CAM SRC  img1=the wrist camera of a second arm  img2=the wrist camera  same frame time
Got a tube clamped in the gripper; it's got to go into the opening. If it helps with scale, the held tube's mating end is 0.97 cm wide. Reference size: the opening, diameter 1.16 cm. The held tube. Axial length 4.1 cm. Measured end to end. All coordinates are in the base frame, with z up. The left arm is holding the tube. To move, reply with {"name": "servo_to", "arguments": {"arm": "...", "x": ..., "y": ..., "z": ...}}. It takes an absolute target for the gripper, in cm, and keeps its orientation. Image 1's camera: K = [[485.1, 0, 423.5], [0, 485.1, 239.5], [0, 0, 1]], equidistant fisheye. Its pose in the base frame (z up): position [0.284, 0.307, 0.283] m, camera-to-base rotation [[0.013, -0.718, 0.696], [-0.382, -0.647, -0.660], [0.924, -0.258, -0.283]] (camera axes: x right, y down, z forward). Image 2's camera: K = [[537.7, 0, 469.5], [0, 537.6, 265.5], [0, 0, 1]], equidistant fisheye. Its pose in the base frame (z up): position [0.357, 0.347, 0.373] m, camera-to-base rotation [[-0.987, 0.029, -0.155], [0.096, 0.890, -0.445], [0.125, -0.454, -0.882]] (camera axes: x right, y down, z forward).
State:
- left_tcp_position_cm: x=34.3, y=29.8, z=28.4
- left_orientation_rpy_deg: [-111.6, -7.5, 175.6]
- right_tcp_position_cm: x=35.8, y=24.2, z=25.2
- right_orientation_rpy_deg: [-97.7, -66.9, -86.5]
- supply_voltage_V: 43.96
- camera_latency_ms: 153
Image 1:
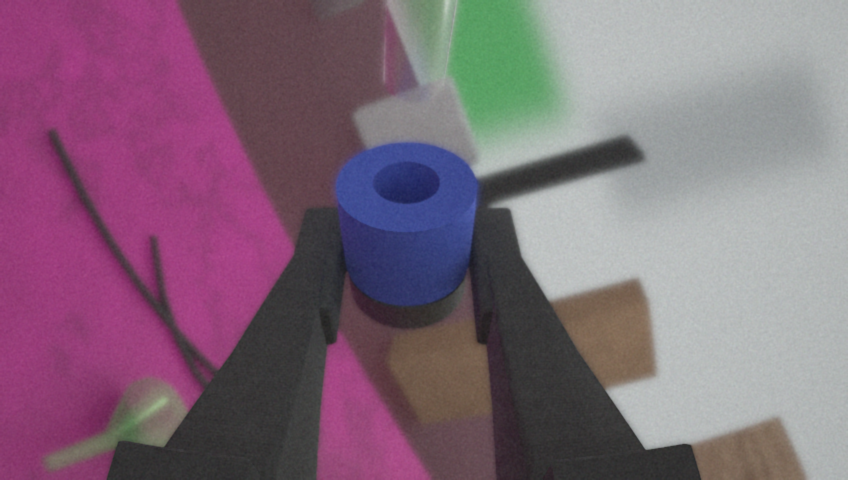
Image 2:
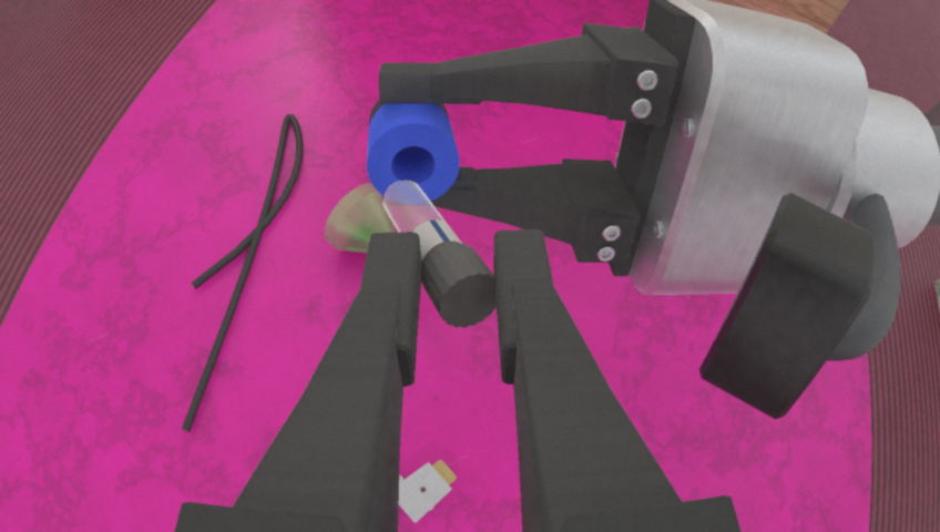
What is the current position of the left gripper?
x=34.3, y=29.8, z=28.4
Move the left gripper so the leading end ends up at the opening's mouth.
{"name": "servo_to", "arguments": {"arm": "left", "x": 33.9, "y": 28.3, "z": 27.6}}
